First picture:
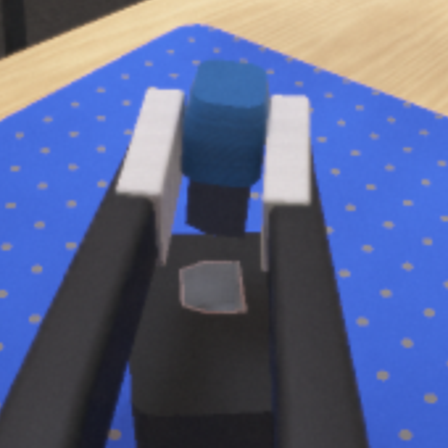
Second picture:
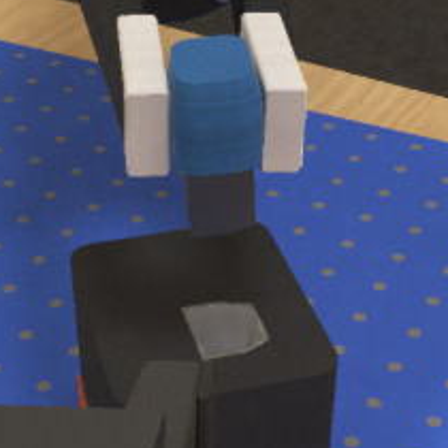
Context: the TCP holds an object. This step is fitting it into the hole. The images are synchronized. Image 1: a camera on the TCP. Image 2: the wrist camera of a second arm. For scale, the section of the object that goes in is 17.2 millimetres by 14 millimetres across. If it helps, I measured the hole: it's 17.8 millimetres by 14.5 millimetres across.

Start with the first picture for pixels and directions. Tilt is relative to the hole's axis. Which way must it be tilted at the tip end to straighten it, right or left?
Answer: right

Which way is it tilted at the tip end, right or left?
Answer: left

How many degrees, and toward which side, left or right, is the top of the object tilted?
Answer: 3.1 degrees, right

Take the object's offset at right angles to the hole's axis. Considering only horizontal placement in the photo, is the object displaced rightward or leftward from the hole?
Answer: It's displaced rightward.

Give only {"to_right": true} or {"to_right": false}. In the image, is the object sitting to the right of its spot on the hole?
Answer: {"to_right": true}

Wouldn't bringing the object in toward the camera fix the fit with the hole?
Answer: No

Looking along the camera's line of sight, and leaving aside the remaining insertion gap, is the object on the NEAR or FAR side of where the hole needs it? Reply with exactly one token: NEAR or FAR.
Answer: NEAR

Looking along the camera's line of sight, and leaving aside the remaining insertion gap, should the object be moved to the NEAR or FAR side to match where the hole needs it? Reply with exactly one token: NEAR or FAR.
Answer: FAR

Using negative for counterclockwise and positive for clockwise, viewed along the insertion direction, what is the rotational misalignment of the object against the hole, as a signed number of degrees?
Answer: +9.1°

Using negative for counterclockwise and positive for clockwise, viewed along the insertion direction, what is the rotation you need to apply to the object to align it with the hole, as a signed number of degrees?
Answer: -9.1°
